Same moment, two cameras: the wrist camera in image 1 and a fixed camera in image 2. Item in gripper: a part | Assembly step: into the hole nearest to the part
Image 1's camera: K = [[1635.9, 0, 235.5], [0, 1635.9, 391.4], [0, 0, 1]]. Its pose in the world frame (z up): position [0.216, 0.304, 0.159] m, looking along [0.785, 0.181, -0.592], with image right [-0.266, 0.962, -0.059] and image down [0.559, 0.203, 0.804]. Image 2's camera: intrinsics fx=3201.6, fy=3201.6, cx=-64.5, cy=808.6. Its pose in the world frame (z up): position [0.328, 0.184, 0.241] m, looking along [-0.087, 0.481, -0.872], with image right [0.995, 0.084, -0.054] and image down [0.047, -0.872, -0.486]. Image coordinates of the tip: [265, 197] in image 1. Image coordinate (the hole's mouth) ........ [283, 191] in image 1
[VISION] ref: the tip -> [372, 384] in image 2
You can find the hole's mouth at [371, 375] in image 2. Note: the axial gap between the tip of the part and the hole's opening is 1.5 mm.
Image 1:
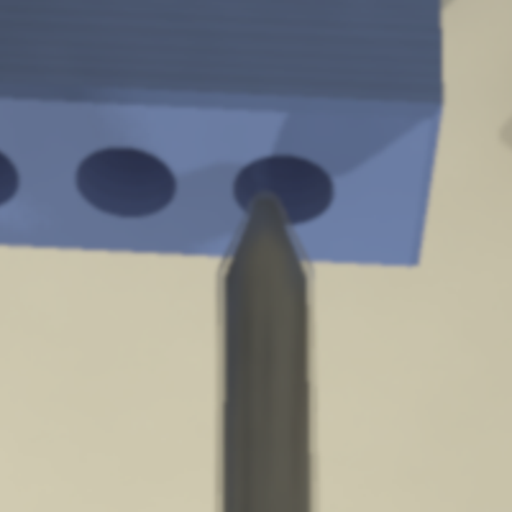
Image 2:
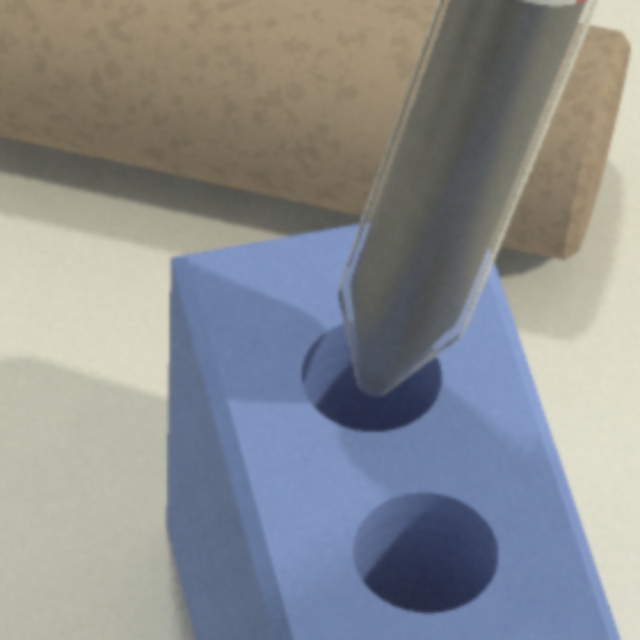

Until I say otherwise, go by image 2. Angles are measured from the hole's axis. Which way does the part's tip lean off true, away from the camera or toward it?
Toward
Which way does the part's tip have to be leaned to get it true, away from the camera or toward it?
Away
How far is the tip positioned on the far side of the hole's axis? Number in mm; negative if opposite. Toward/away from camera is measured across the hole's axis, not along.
-2
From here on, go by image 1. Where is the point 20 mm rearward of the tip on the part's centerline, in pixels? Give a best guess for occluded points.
[266, 369]
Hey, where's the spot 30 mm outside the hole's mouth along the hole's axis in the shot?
[270, 421]
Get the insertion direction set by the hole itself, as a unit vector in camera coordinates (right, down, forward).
[0.06, -0.80, 0.59]
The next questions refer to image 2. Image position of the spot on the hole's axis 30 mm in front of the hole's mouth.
[399, 113]
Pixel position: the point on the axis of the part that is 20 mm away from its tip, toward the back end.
[443, 197]
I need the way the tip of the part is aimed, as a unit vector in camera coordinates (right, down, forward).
[-0.14, 0.56, 0.82]
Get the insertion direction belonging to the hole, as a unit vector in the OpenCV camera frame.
[0.05, 0.49, 0.87]
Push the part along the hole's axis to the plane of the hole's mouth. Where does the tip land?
[371, 395]
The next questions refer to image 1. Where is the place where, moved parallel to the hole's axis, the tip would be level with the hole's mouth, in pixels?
[265, 187]
